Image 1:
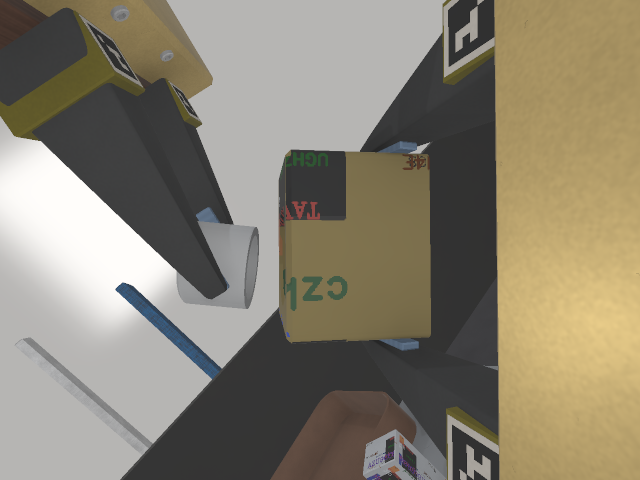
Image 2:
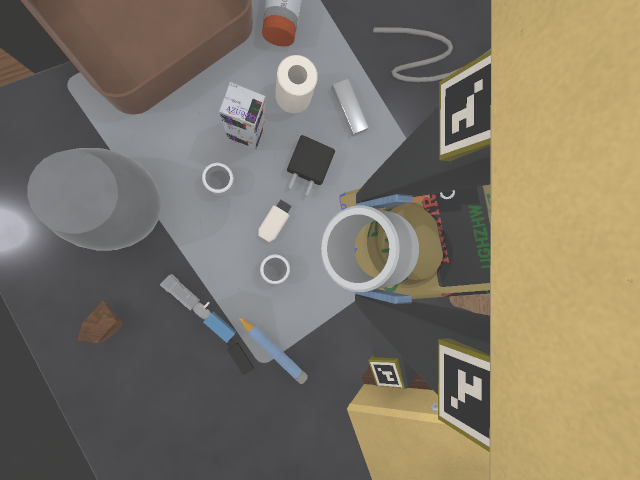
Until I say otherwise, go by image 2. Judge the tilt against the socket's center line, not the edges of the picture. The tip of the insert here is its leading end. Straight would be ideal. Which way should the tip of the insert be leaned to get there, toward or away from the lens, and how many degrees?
Toward the lens, 7°
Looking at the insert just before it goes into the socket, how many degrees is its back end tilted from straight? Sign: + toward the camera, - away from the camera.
+7°
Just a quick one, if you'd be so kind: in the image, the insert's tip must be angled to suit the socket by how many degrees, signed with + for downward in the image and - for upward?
-6°
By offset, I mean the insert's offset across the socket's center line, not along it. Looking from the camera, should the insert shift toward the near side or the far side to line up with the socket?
Near side
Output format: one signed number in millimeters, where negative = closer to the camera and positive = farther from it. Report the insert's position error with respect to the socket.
4
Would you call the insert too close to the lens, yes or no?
No
